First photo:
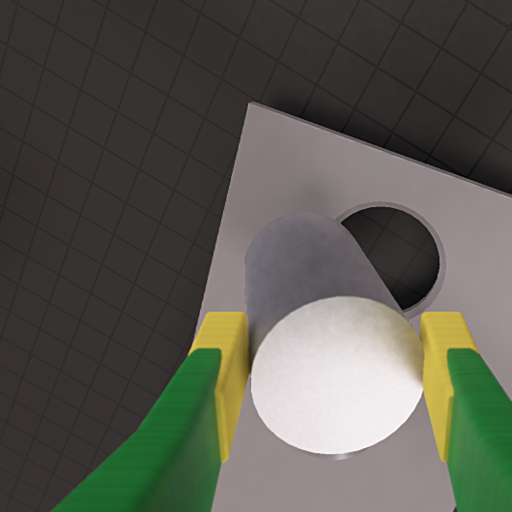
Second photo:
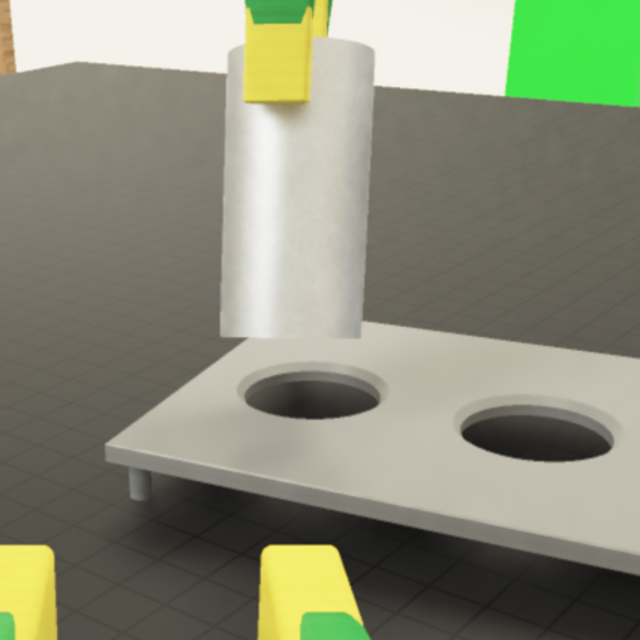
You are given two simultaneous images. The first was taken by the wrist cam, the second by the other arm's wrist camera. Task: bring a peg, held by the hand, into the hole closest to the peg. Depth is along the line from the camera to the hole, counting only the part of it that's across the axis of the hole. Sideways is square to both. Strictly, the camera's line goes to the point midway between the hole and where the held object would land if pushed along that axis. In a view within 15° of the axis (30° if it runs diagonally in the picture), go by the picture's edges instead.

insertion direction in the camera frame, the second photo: [0.04, 0.85, 0.52]
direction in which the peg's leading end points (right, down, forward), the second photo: [-0.01, 0.98, 0.21]
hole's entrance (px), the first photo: (380, 265)
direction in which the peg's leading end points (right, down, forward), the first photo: [-0.15, -0.40, 0.90]
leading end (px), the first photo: (303, 271)

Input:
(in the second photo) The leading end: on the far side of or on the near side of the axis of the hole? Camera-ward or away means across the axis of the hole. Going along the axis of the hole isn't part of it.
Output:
near side

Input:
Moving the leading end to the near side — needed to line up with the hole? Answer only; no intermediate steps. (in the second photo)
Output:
no
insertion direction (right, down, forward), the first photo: [0.19, -0.42, 0.89]
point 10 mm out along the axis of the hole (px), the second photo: (313, 349)

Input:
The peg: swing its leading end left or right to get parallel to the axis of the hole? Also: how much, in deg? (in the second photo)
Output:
0.7° right
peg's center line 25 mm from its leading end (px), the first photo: (315, 307)
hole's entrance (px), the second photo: (312, 388)
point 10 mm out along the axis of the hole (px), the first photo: (376, 277)
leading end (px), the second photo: (290, 337)

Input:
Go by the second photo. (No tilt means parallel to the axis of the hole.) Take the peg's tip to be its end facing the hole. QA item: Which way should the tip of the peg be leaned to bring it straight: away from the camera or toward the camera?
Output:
The tip should be leaned 19.5° away from the camera.
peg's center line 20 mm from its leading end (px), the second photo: (293, 244)
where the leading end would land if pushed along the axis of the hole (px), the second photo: (288, 417)
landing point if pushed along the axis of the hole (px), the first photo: (319, 248)

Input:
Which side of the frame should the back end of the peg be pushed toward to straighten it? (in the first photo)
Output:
Left
